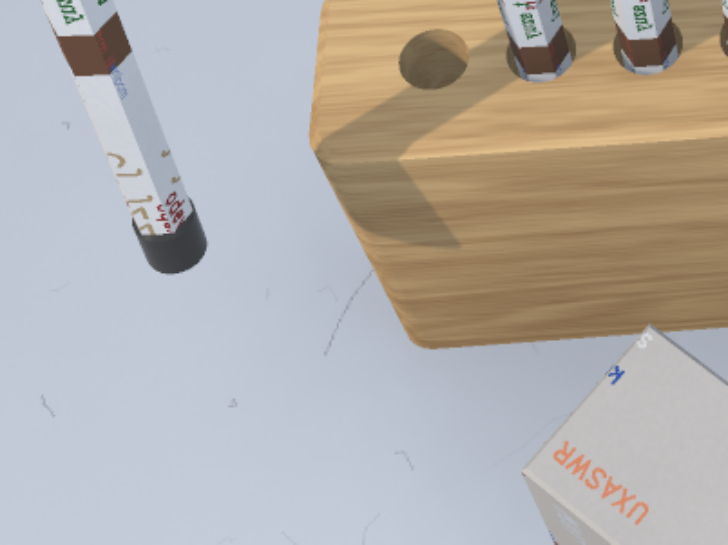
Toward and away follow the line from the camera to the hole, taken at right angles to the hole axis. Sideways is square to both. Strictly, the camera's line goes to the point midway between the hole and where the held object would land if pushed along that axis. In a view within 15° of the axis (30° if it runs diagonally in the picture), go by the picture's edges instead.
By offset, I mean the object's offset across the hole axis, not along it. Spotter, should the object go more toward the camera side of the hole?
No
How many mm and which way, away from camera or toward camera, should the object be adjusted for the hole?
9.1 mm away from the camera.
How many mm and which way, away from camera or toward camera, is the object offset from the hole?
9.1 mm toward the camera.
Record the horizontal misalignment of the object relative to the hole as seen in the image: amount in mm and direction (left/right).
40.1 mm left
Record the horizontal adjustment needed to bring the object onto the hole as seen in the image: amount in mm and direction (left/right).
40.1 mm right
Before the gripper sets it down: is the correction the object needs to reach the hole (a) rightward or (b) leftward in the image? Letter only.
a
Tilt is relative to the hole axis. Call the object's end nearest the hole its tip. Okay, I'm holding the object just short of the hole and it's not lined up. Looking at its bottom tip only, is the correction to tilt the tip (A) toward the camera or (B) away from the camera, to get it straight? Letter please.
B
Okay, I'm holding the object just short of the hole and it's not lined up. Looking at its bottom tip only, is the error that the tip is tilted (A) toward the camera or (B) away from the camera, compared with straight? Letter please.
A
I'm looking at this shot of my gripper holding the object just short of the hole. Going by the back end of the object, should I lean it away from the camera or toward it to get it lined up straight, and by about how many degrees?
Toward the camera, 4.6°
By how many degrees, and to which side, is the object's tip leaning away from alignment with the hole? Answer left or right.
6.3 degrees, left
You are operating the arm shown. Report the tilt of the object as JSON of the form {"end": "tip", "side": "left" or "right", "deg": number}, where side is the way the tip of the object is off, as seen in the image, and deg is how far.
{"end": "tip", "side": "left", "deg": 6.3}
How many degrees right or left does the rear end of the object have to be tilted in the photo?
6.3° left.
